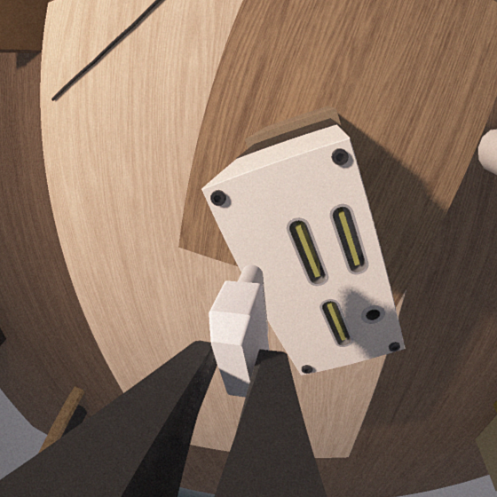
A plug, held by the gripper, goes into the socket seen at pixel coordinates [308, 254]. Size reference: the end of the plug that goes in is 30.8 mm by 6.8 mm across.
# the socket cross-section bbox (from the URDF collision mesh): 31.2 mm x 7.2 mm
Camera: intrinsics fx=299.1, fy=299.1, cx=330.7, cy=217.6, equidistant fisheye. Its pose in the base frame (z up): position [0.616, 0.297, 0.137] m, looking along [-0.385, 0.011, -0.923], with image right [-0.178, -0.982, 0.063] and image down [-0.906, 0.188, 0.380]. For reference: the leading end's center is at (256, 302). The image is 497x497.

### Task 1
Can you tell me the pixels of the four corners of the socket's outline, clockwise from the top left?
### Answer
(286, 223), (304, 218), (328, 280), (312, 285)
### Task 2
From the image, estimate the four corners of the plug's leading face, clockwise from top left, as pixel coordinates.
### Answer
(242, 264), (262, 265), (269, 334), (251, 332)
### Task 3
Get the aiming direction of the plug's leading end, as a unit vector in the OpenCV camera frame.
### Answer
[0.00, -0.38, 0.92]
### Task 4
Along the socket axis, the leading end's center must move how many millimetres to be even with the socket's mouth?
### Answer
26.9 mm
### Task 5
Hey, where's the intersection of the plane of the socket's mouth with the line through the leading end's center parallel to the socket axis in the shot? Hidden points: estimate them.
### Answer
(265, 262)
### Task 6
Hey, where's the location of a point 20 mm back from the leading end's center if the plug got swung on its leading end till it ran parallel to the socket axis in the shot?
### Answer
(246, 344)
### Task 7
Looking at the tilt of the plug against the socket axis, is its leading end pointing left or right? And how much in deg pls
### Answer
4° right
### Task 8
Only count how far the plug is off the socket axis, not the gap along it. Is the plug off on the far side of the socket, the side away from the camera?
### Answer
Yes
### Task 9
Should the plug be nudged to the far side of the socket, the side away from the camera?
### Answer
No
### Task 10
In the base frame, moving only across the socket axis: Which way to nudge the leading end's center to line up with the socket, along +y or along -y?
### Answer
-y
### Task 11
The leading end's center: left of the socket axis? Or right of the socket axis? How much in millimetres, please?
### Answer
17.0 mm left
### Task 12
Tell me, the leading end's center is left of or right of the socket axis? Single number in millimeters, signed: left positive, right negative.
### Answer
17.0
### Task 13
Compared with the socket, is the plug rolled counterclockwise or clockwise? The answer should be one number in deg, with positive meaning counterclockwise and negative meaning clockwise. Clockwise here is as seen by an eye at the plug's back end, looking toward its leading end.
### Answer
-20
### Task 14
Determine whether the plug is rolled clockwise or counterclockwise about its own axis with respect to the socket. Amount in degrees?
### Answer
20° clockwise
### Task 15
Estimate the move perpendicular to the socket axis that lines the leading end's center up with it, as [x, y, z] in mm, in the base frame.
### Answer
[0.5, -18.4, 0.0]
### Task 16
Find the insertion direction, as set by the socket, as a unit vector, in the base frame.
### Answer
[0.00, 0.00, -1.00]
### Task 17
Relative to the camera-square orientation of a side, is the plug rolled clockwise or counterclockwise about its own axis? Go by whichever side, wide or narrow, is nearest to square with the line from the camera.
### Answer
counterclockwise
